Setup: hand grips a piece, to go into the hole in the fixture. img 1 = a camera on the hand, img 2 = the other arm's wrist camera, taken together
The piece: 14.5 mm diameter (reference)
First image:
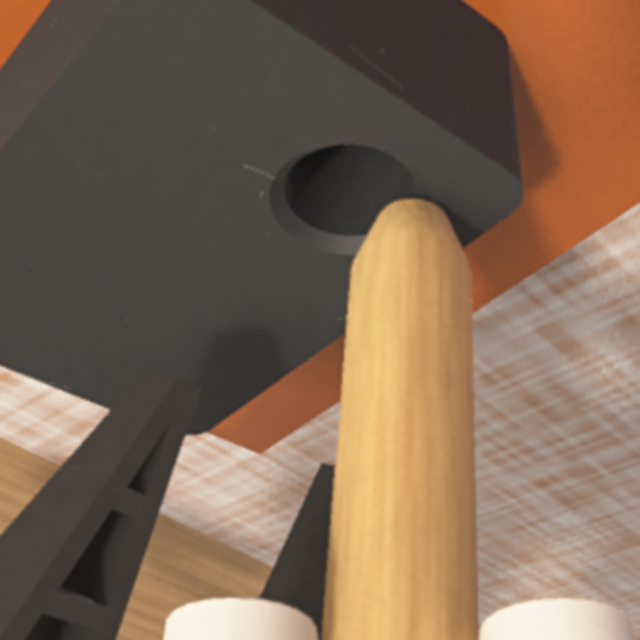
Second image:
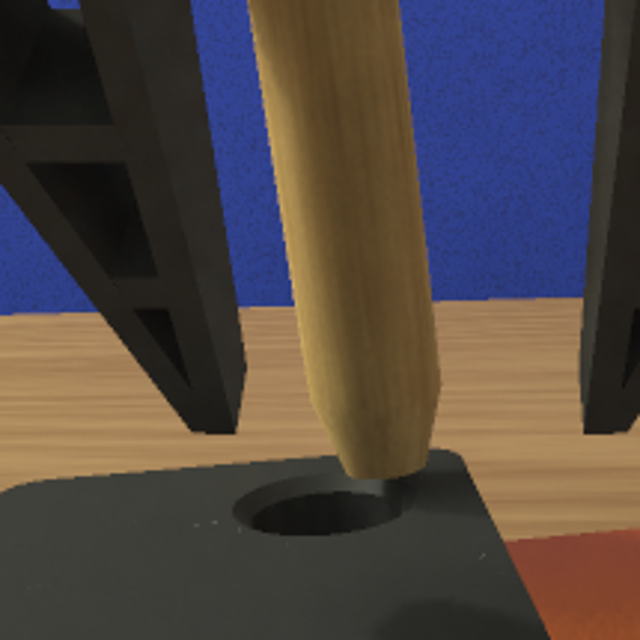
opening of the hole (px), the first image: [349, 202]
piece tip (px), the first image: [412, 225]
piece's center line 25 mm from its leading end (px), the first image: [408, 385]
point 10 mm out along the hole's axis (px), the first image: [347, 263]
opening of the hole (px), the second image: [325, 502]
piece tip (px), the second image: [386, 466]
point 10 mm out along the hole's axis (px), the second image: [316, 413]
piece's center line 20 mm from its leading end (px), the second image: [361, 285]
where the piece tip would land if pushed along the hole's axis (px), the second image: [387, 485]
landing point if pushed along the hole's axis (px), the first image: [412, 212]
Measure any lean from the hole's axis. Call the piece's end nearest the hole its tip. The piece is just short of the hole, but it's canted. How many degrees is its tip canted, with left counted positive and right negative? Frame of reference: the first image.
-2°
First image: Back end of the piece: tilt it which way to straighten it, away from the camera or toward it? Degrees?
Away from the camera, 3°
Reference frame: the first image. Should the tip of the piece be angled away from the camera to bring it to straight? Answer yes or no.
no
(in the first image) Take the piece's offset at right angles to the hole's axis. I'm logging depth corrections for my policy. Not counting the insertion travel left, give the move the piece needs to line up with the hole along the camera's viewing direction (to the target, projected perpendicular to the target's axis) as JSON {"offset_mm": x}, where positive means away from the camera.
{"offset_mm": -2}
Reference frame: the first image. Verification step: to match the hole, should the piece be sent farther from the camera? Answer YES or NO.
NO
